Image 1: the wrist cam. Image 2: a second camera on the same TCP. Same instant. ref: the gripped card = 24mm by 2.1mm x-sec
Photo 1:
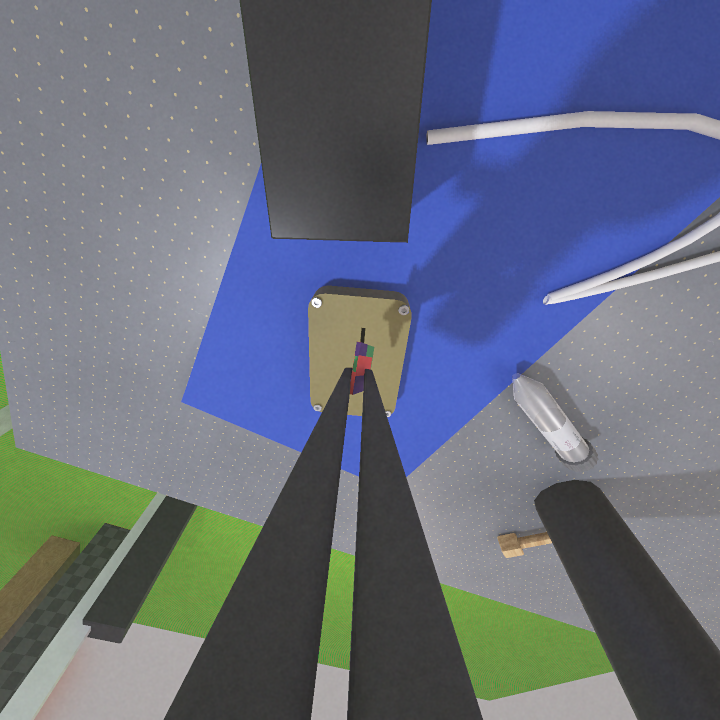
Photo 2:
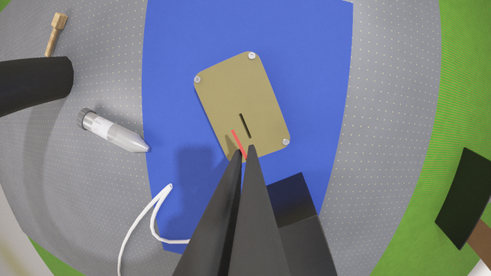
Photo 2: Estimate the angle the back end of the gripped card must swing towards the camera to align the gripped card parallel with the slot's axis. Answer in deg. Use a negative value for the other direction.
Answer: 15.1

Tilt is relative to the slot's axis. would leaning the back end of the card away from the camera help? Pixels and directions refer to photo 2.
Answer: no

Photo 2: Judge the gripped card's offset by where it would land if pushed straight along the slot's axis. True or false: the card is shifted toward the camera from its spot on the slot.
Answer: False

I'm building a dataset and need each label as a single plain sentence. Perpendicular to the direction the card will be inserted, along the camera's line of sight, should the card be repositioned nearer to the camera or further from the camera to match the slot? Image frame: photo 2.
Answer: It should be repositioned nearer to the camera.

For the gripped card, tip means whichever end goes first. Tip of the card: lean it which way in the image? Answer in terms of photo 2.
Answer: Right

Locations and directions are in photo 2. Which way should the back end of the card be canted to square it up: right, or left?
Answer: It should be canted left.

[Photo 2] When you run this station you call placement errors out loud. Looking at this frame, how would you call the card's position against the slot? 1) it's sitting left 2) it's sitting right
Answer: 1

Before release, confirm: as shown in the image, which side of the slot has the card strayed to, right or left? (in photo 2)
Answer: Left

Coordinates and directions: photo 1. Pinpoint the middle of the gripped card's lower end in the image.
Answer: [369, 367]

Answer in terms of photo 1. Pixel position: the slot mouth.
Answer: [362, 345]

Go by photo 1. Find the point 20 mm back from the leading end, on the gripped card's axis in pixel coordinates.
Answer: [360, 368]

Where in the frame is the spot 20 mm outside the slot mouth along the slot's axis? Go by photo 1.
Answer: [360, 361]

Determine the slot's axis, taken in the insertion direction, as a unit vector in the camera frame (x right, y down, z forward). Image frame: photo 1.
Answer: [0.04, -0.52, 0.85]

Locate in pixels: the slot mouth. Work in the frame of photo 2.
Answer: [245, 126]

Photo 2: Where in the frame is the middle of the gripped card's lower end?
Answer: [236, 138]

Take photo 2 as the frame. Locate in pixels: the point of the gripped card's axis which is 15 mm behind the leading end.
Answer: [243, 151]

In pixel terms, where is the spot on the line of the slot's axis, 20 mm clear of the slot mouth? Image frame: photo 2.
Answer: [243, 132]

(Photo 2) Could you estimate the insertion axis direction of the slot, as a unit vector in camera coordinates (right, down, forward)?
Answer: [0.07, -0.31, 0.95]

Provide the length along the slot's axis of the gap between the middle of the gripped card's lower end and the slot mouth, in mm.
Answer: 27.4

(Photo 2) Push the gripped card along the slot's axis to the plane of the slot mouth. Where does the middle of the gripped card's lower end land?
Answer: [240, 129]

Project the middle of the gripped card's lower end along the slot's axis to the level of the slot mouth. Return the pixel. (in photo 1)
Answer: [370, 344]

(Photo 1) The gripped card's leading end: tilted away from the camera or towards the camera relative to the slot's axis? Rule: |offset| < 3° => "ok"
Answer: Away
